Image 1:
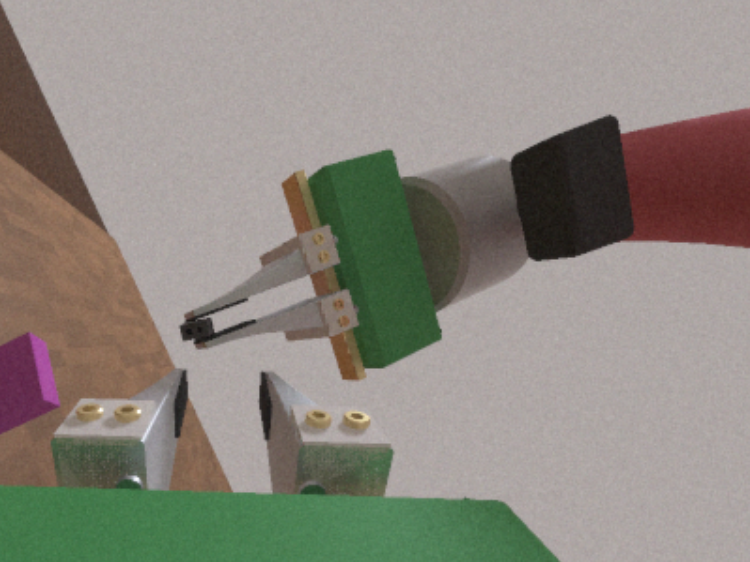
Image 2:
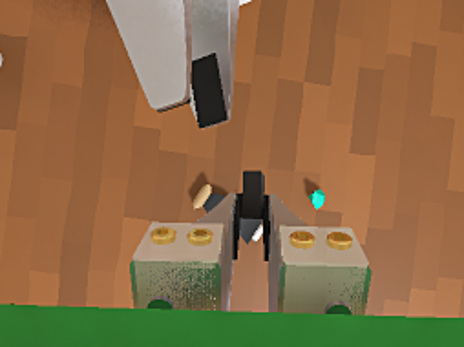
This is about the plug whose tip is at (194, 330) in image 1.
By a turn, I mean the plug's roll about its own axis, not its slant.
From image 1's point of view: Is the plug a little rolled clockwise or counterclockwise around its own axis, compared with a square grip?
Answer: clockwise
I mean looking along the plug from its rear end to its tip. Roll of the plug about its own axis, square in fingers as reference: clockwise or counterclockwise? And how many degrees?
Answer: 8° counterclockwise
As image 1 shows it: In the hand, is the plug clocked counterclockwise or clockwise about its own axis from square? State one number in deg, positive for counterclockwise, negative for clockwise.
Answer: -8
